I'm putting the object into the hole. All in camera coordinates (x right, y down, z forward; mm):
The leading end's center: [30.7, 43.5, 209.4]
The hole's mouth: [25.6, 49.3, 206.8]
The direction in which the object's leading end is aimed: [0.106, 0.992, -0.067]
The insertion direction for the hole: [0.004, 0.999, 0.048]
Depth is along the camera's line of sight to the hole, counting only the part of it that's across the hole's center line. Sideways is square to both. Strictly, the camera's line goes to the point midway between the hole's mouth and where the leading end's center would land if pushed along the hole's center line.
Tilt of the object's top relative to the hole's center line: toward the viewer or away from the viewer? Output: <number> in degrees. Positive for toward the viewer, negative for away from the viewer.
-6
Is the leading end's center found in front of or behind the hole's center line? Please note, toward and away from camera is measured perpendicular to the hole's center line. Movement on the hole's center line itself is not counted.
behind
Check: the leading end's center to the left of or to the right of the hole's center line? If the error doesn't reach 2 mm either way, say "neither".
right
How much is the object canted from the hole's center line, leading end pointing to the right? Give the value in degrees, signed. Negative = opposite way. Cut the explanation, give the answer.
7
